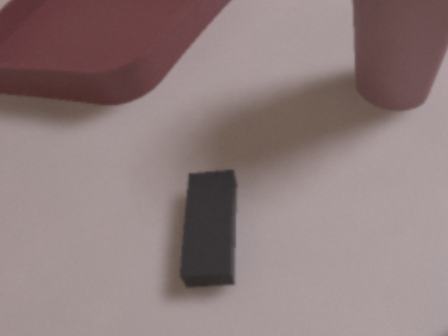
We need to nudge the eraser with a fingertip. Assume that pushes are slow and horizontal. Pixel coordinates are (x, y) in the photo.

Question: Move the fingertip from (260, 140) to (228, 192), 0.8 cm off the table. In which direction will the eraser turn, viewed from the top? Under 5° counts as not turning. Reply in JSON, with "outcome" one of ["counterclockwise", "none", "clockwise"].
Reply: {"outcome": "none"}

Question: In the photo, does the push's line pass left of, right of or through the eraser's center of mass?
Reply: Through it

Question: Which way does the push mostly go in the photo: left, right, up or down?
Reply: down
